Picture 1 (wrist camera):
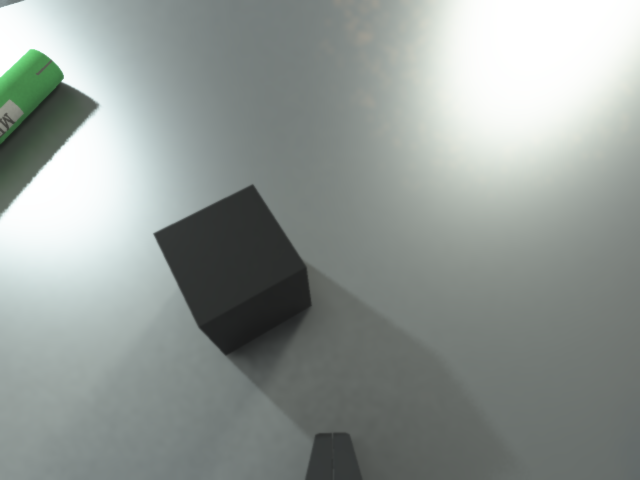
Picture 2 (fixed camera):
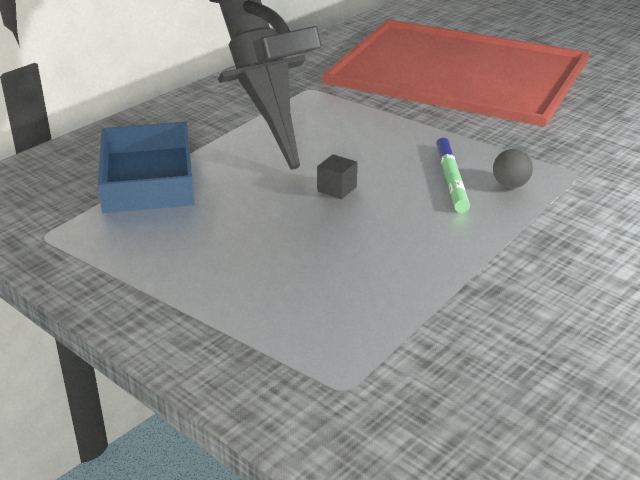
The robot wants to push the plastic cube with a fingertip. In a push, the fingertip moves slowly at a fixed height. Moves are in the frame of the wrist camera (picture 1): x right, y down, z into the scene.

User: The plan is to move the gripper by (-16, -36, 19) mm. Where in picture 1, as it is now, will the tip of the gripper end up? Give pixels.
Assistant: (279, 301)

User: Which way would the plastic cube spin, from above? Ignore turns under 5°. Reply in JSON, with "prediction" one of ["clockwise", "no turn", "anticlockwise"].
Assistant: {"prediction": "anticlockwise"}

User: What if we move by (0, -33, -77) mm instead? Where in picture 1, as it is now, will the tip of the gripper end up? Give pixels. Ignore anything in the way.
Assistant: (357, 479)

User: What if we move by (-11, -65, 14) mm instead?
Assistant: (294, 204)

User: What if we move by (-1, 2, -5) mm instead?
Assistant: (329, 464)
